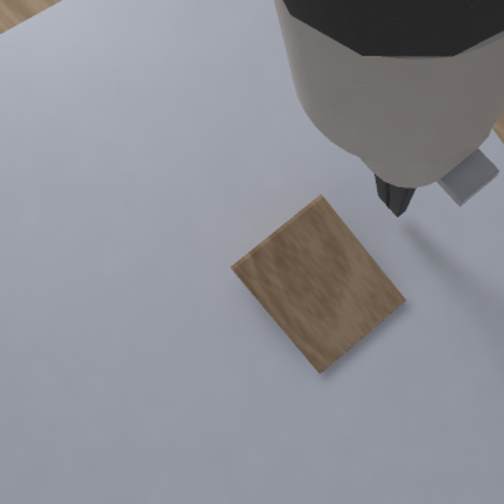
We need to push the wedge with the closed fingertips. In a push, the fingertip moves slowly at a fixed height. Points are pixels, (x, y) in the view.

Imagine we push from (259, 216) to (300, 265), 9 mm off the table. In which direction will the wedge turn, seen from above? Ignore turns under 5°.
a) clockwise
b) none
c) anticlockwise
b
